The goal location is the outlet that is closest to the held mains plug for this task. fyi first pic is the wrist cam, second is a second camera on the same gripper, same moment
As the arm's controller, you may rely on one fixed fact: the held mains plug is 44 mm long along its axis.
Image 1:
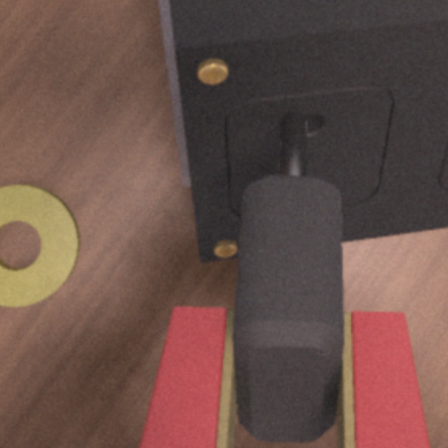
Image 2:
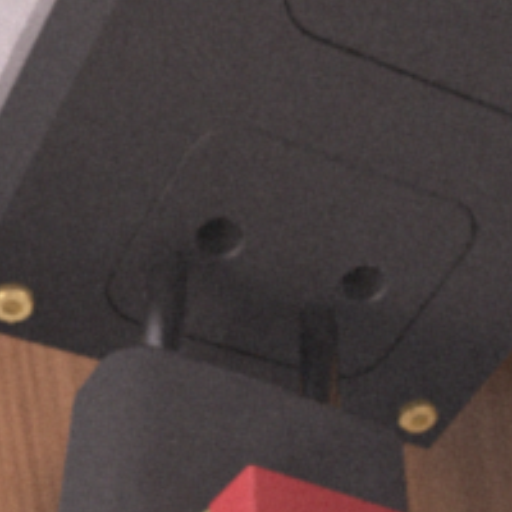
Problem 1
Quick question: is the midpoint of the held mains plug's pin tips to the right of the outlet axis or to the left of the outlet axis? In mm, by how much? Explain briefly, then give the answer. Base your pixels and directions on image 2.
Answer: Tip at (244, 286), outlet at (293, 262)
Gap along the axis ≈ 2.6 mm
Pushed straight in, it lands at (241, 271)
Its miss has a component of 52.0 px to the left
Scale that way ≈ 8.83 px/mm
Offset = 52.0 / 8.83 = 5.9 mm
Answer: Left, 5.9 mm
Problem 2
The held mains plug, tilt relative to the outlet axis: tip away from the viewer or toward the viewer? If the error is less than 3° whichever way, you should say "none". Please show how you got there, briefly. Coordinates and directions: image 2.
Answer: Tip at (244, 286)
20 mm back along its center line: (240, 438)
If it were straight, that would be at (272, 420)
The difference has a component of 13.2 px away from the viewer
At about 6.66 px/mm, that's 13.2 / 6.66 = 2.0 mm
Its tail end leans asin(2.0 / 20) = 6° that way, so its tip points toward the viewer
Answer: Toward
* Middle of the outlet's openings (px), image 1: (307, 157)
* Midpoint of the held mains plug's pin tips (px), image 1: (293, 155)
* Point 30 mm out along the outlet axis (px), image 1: (341, 308)
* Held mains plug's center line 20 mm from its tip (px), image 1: (290, 251)
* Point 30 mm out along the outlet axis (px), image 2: (344, 466)
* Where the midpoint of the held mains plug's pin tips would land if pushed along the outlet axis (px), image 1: (290, 143)
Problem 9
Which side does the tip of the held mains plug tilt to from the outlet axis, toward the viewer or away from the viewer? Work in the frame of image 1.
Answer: Away
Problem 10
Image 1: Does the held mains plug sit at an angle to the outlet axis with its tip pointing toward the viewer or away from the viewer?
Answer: Away
